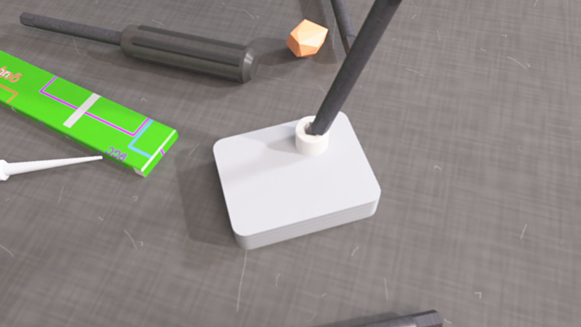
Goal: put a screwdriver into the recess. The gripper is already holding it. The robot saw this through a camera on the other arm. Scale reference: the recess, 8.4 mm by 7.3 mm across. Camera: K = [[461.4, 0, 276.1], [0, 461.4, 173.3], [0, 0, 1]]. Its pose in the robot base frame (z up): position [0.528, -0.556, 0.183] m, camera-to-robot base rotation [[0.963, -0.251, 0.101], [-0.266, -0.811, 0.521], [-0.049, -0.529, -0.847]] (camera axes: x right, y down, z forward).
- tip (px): [318, 130]
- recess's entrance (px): [312, 128]
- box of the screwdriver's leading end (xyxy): [311, 124, 325, 135]
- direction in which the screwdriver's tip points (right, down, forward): [-0.29, 0.59, 0.75]
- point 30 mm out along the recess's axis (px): [313, 79]
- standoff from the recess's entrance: 1 mm
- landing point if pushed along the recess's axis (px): [318, 131]
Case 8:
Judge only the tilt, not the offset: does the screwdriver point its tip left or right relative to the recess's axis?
left
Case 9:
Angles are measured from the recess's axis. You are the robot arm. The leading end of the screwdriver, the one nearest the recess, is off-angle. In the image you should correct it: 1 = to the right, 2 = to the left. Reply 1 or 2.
1
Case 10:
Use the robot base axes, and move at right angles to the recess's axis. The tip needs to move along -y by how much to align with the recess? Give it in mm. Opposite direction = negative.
-2
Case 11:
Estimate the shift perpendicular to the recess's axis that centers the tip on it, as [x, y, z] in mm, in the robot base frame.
[-2.0, 2.4, 0.0]
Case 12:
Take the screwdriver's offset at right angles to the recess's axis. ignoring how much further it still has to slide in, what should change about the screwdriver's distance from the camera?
make it farther
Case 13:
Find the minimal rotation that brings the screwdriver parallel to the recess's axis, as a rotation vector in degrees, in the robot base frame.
[0, -20, 0]
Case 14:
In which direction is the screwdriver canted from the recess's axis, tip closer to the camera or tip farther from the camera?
closer
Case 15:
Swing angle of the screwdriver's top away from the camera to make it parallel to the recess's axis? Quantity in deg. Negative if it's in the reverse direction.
-8
